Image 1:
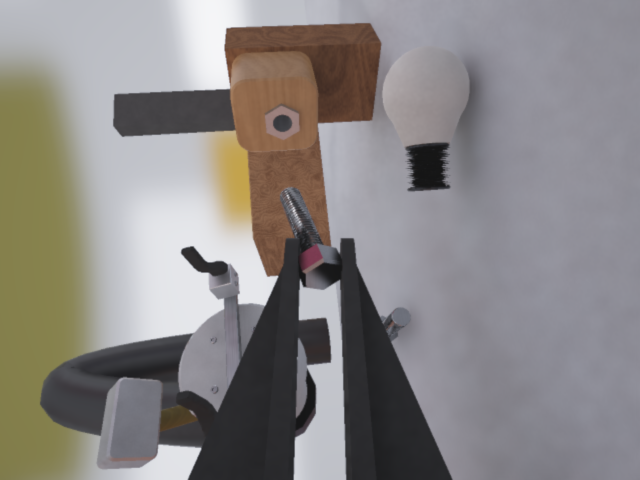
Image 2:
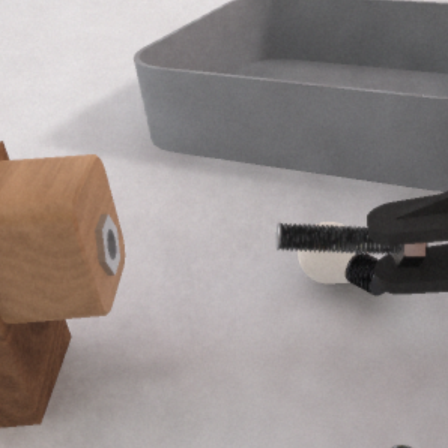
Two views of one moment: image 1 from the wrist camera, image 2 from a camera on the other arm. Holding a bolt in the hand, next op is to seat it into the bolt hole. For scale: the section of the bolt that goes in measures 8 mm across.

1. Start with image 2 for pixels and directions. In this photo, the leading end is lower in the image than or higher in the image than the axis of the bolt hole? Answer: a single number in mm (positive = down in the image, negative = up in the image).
1

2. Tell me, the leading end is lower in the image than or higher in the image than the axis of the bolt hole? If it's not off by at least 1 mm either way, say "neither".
lower

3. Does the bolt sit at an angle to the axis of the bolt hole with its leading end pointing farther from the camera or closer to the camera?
closer

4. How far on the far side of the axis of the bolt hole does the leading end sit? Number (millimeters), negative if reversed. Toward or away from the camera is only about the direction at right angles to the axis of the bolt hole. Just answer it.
-2

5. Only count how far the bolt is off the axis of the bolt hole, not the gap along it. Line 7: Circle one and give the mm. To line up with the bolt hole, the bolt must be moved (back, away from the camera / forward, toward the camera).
Back, away from the camera, 2 mm
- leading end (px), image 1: (289, 195)
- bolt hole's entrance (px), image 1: (282, 123)
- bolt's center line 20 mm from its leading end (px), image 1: (304, 230)
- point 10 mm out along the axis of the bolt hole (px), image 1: (283, 136)
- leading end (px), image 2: (277, 236)
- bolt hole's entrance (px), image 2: (111, 244)
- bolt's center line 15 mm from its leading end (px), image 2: (331, 238)
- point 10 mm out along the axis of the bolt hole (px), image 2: (148, 241)
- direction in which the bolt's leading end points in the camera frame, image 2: [-0.98, -0.03, -0.20]
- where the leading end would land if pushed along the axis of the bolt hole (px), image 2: (109, 249)
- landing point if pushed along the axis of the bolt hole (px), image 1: (282, 128)

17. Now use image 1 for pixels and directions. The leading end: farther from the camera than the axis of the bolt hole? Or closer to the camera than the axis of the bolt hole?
farther

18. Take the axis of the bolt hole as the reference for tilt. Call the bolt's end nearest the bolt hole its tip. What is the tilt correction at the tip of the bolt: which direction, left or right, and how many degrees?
Right, 10°
